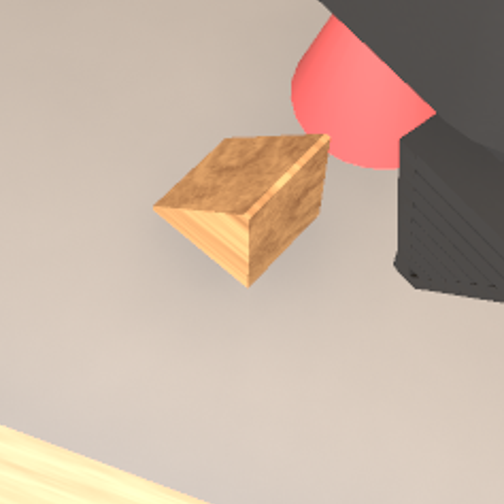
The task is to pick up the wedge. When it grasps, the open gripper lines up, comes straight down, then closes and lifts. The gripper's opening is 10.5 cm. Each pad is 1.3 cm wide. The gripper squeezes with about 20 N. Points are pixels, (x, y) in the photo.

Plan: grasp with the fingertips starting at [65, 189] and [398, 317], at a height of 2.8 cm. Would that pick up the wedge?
No
